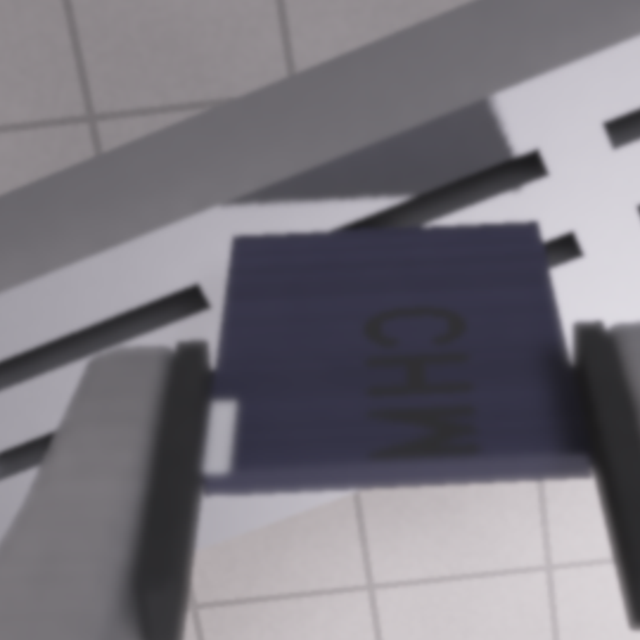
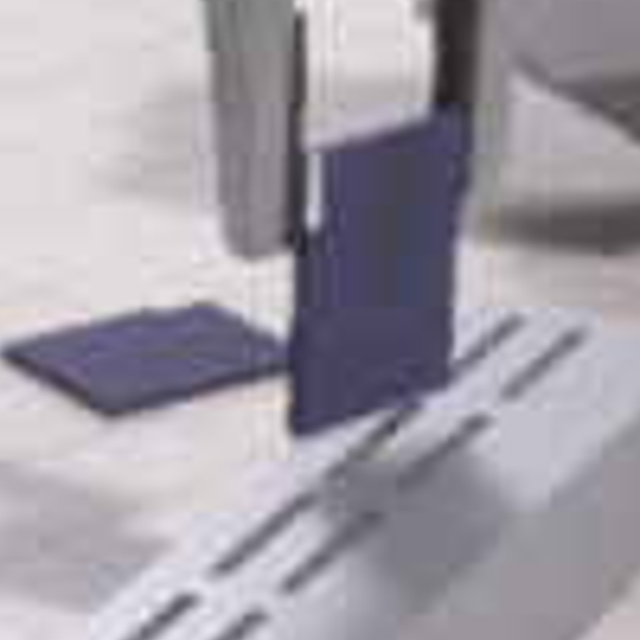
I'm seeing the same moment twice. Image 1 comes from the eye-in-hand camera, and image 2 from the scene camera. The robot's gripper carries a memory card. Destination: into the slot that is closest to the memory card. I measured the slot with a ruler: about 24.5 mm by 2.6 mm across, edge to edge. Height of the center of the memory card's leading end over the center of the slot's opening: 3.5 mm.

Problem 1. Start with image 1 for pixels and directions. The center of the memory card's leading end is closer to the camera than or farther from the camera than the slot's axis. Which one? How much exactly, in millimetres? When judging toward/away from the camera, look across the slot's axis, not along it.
0 mm
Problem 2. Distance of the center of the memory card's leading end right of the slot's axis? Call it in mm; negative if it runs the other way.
-1
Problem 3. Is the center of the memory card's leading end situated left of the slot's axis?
yes
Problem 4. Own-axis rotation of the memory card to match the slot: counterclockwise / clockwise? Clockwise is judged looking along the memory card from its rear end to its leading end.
counterclockwise
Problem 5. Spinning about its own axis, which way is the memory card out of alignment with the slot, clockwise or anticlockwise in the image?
It's out clockwise.
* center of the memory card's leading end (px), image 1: [386, 238]
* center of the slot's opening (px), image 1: [402, 217]
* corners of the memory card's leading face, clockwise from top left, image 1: [232, 234], [538, 219], [538, 243], [234, 258]
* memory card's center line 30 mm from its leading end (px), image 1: [396, 456]
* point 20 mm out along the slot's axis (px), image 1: [411, 344]
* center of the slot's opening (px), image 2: [376, 439]
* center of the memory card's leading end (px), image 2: [369, 413]
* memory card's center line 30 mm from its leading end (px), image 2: [381, 150]
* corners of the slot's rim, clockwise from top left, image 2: [319, 475], [408, 399], [430, 404], [342, 479]
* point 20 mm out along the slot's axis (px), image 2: [384, 267]
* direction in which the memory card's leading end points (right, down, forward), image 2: [-0.04, 0.84, 0.54]
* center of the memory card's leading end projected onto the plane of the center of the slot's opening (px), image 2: [367, 442]
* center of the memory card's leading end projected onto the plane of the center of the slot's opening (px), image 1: [385, 219]
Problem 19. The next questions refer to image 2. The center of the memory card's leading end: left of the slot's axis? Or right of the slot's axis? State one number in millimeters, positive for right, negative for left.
-1
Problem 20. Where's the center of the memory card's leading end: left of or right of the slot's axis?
left
